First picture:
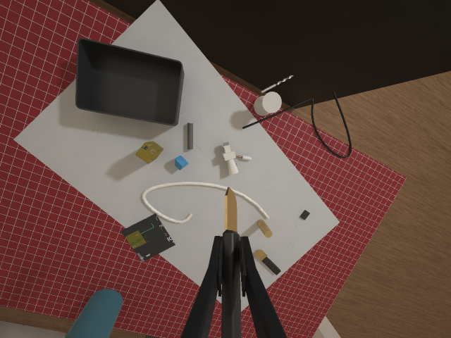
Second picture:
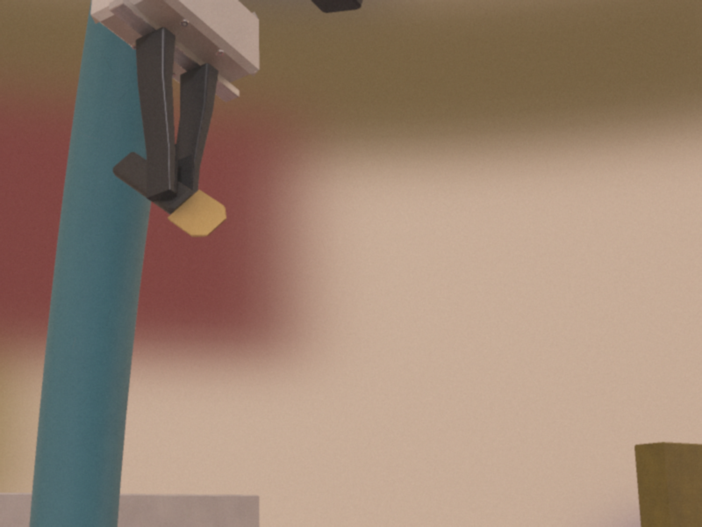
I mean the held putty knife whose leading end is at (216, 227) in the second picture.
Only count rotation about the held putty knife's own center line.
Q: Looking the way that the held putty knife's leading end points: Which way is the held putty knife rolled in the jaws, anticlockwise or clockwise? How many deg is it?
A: 19° anticlockwise
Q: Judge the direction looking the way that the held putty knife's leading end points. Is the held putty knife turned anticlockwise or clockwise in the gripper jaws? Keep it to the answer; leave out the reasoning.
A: Anticlockwise
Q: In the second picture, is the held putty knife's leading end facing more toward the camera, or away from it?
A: Toward
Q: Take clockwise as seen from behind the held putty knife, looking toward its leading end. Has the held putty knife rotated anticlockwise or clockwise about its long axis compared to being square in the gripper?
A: Anticlockwise
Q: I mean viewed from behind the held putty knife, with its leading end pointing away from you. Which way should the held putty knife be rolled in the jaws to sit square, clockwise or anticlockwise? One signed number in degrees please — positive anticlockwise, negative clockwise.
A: -19
